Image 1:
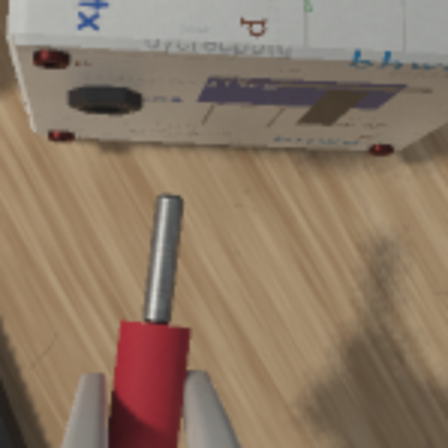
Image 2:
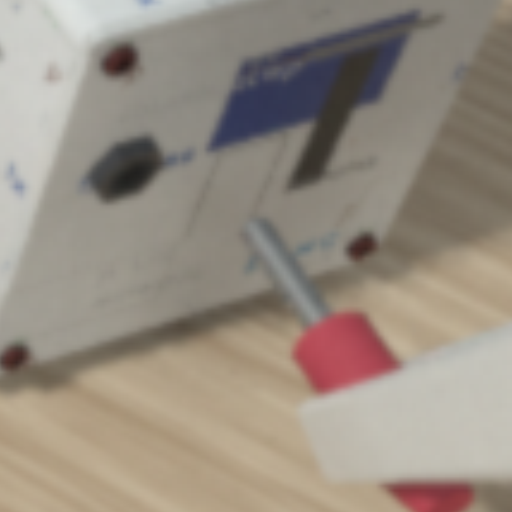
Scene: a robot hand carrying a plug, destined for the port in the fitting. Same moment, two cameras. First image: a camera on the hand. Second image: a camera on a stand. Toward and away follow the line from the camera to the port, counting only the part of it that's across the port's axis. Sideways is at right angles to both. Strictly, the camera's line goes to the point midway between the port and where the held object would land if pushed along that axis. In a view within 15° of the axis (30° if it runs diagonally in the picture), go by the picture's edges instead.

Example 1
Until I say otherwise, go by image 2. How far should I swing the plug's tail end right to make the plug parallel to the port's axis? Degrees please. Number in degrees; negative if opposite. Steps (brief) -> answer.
Leading end at (252,225)
30 mm back along its center line: (384,416)
If it were straight, that would be at (400,411)
The difference has a component of 15.7 px left
At about 8.95 px/mm, that's 15.7 / 8.95 = 1.8 mm
Its tail end leans asin(1.8 / 30) = 3° that way, so its leading end points right
Answer: 3

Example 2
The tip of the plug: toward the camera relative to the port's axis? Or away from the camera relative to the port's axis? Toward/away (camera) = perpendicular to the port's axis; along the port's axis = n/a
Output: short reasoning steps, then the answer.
Image 2: leading end at (252,225), port at (132,177)
Image 1: leading end at (170,195), port at (104,109)
Let g be the gap along the axis, d the offset away from image 2's camera, and s the offset to the right in image 2
s ≈ 7.7 mm
In image 2 it looks 13.1 mm out along the axis: 0.88 g + 0.48 d - 0.01 s = 13.1
In image 1 it looks 9.7 mm across the axis (right is positive): 0.59 d + 0.81 s = 9.7
Solving: g = 11.8 mm, d = 5.9 mm
Answer: away

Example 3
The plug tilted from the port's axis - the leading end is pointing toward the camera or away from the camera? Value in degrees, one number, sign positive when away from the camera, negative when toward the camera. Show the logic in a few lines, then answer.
If it were straight, the plug would be seen about 64° from end-on
It's seen about 61° from end-on
Its tail end leans 64 - 61 = 3° toward the camera, so its leading end points away from the camera
Answer: 3
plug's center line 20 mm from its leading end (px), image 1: (154,338)
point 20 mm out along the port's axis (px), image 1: (97,251)
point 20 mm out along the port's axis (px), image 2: (223,295)
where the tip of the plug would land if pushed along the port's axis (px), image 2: (198,158)
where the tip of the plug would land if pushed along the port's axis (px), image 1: (173,112)
